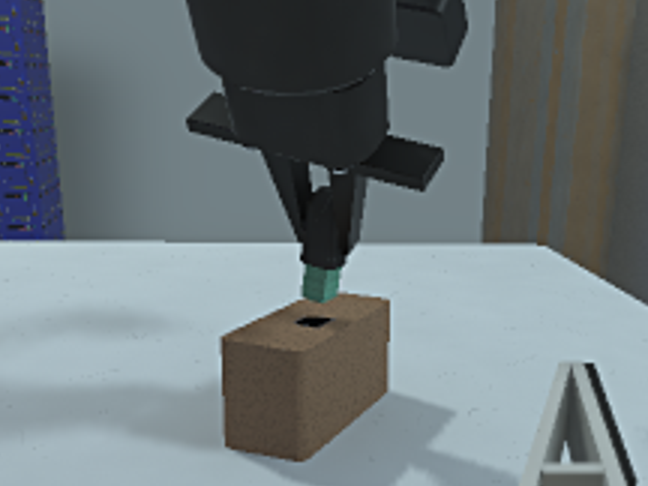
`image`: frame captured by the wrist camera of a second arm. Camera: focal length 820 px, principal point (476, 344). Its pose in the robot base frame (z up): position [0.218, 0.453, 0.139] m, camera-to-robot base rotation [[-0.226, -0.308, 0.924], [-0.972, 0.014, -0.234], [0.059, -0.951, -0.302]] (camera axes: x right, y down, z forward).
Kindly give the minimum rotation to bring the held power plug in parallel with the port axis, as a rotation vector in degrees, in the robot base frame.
[-7, 4, 0]
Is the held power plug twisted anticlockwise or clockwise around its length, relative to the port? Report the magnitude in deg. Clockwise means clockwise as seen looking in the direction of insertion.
Unclear from this view: probably between 12° clockwise and 31° anticlockwise. I'd look again from closer, or from another side.
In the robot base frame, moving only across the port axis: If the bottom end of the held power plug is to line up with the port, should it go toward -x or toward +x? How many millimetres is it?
Hard to tell from this view: somewhere between 19.0 mm -x and 1.0 mm -x. A closer look or another angle would help.
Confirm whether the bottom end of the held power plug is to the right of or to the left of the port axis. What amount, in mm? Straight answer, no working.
2.1 mm right
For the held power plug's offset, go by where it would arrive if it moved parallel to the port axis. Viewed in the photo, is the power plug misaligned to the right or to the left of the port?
Right
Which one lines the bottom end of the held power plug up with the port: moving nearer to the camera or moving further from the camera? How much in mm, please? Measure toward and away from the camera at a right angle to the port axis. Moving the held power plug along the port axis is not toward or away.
Can't tell exactly from this view: probably between 15.0 mm nearer and 3.0 mm further. I'd look again from closer, or from another side.
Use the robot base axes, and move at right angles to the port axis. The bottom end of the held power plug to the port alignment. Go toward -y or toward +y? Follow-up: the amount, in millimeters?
2.2 mm +y
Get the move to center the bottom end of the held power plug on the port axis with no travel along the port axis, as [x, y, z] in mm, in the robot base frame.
[-3.8, 2.2, 0.0]
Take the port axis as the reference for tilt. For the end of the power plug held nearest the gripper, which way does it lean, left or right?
right
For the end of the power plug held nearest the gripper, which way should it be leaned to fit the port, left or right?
left
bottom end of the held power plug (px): (318, 297)
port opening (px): (312, 321)
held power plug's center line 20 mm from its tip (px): (324, 249)
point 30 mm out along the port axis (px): (312, 248)
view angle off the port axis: 74°
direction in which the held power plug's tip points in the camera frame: [-0.20, 0.92, 0.33]
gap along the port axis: 9.2 mm
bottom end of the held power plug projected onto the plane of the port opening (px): (318, 318)
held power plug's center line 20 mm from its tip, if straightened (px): (318, 248)
